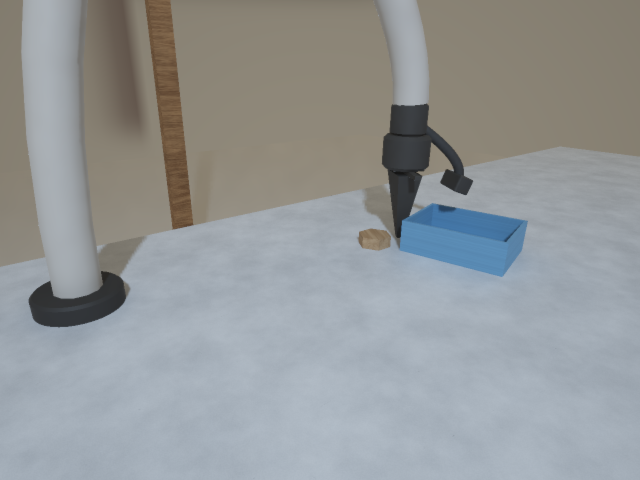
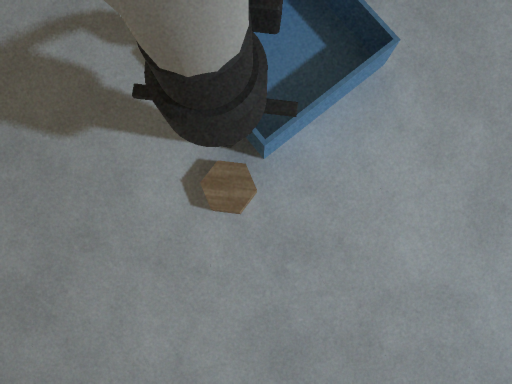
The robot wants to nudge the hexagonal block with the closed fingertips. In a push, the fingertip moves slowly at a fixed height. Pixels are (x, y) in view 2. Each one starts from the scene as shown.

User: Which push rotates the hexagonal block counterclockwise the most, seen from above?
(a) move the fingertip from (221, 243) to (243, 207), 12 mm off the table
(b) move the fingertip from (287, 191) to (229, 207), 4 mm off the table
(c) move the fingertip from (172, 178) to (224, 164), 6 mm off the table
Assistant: (a)

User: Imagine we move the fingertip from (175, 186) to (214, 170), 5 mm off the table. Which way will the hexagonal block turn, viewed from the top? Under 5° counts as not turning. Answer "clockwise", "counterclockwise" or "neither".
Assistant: clockwise

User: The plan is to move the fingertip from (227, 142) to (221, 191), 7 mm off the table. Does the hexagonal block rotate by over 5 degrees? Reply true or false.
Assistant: true

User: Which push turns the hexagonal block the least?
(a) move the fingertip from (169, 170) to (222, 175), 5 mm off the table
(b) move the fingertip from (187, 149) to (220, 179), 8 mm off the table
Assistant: (b)
